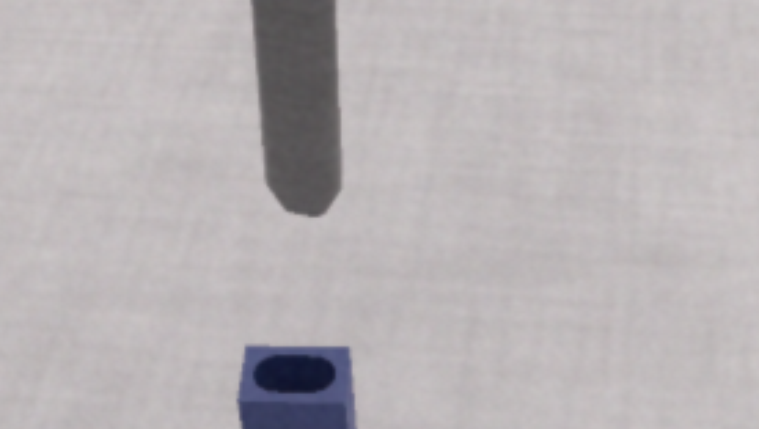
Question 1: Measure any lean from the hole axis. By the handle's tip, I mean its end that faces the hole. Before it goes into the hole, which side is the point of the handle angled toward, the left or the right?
It's angled toward the left.
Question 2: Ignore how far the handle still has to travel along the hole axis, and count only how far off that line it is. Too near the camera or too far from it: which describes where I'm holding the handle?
Too far from it.
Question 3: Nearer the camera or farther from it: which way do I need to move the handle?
Nearer the camera.
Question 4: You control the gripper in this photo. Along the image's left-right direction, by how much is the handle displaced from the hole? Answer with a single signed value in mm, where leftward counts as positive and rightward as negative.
-4 mm
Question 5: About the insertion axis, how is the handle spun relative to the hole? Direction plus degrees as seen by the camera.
CW 14°
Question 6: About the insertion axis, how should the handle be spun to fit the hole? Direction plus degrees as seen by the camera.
CCW 14°
